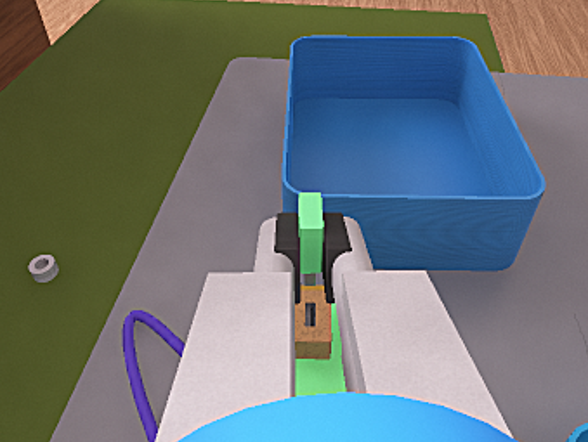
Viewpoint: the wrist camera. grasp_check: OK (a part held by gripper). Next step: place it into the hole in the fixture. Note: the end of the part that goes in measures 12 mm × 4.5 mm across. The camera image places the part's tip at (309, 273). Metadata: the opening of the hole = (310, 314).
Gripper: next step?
Roll the part 2.7° clockwise, as seen from its top. Move the part 0.07 cm right and 0.09 cm away from the camera. Then push it straight in.

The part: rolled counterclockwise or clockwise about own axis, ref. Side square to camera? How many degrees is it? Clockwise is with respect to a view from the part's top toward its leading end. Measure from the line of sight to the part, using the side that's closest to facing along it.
2.8° counterclockwise

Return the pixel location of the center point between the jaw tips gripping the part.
(309, 237)

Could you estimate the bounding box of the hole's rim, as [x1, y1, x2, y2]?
[304, 302, 315, 327]

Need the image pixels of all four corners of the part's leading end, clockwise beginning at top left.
(303, 262), (314, 262), (315, 286), (304, 286)

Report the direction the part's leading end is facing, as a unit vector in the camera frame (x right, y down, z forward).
[0.01, 0.77, 0.64]

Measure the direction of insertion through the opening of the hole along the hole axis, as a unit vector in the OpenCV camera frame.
[0.01, 0.77, 0.64]

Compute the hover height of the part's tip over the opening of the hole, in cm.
3.09

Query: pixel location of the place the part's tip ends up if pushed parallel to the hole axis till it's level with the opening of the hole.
(308, 316)

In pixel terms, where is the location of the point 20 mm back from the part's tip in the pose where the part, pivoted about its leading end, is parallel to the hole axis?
(310, 241)
